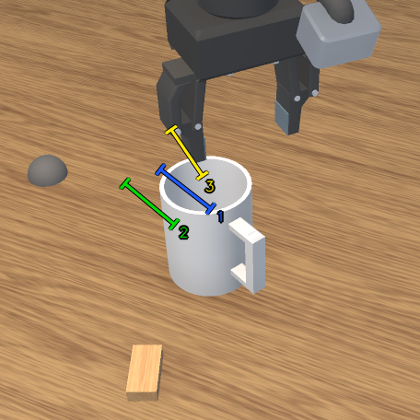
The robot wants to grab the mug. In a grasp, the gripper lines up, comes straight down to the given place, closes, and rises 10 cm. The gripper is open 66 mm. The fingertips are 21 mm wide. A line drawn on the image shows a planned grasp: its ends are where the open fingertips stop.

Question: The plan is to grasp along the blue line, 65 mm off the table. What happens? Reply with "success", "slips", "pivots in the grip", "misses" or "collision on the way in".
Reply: success
